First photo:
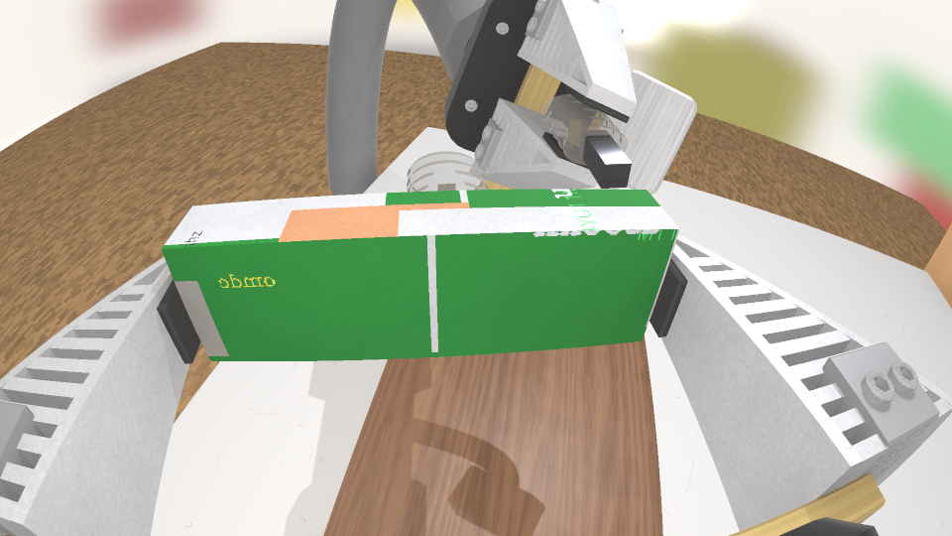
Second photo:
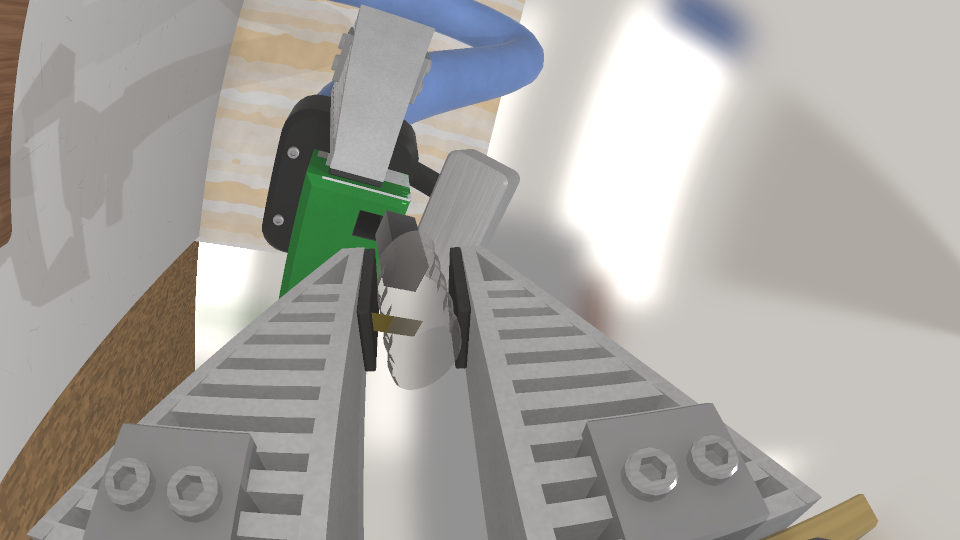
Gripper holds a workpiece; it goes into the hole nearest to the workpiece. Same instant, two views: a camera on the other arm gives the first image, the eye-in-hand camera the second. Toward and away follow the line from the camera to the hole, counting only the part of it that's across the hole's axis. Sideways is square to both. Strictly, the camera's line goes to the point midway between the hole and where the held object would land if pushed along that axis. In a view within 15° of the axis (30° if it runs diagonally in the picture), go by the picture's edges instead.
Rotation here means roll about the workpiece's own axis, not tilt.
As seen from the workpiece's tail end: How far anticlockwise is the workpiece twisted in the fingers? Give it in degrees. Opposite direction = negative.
-23.5
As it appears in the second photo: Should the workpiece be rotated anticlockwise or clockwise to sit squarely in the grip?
Anticlockwise
